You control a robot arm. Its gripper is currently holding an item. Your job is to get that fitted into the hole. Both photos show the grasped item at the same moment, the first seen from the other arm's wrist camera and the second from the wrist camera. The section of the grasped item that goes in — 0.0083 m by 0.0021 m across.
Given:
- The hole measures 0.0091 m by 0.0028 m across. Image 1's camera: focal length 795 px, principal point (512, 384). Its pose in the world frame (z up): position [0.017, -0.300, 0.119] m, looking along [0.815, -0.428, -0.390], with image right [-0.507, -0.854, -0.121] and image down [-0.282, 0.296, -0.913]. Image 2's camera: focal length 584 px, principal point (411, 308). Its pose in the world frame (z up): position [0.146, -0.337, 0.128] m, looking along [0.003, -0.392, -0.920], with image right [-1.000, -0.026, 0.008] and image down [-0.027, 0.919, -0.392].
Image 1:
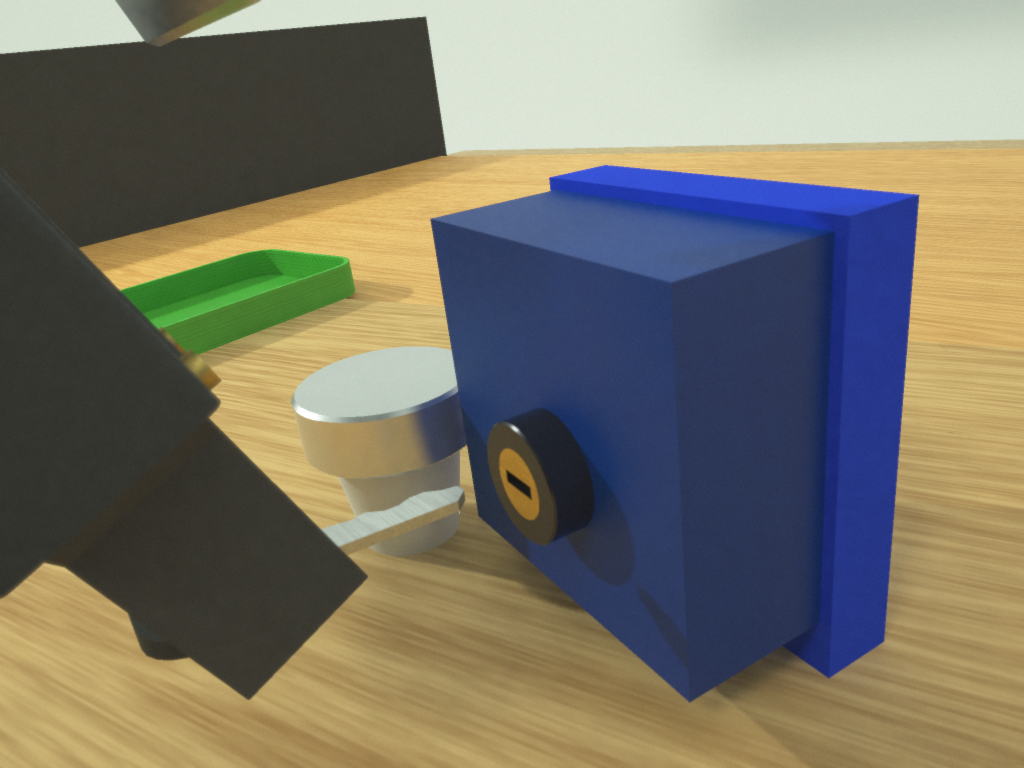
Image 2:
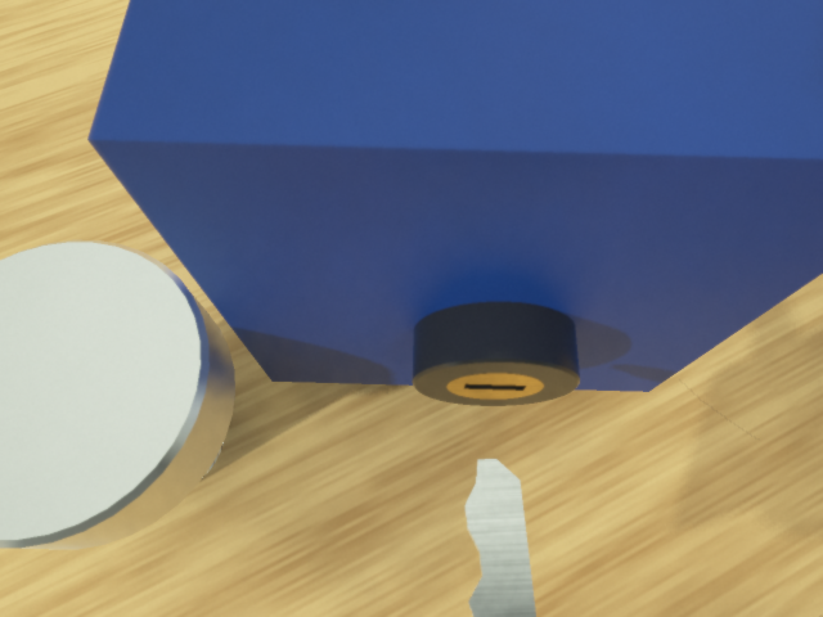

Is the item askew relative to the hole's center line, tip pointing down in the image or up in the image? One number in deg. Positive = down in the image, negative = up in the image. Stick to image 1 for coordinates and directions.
1

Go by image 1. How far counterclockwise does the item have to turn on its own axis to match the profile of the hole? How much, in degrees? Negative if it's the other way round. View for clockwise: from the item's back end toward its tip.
-3

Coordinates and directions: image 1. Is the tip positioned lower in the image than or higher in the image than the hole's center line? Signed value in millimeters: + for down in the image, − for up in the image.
-2.5

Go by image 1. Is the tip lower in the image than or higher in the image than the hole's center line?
Higher

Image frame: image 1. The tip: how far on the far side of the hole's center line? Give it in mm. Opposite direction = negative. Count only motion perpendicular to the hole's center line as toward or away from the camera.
0.5

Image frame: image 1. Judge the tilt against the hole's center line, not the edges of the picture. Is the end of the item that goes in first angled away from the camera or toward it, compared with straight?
away

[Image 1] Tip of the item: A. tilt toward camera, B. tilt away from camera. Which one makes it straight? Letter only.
A

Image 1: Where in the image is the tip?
(461, 493)

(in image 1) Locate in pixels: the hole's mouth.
(518, 484)

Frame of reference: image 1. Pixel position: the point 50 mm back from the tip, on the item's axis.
(179, 599)

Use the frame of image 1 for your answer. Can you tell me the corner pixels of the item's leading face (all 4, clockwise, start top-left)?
(457, 485), (464, 490), (465, 500), (458, 495)

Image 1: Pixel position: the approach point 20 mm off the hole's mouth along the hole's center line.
(423, 523)

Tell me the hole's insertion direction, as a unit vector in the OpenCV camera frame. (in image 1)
[0.85, -0.30, 0.43]

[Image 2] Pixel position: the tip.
(486, 460)

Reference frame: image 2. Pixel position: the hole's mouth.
(494, 387)

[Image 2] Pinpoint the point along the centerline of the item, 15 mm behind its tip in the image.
(497, 579)

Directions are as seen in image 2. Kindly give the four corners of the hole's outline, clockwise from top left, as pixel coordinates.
(465, 383), (526, 385), (523, 390), (463, 388)

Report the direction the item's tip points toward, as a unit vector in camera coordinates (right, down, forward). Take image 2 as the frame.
[-0.04, -0.89, 0.45]

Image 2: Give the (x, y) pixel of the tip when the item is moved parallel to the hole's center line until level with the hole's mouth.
(484, 383)

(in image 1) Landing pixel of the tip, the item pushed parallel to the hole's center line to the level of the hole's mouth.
(512, 472)
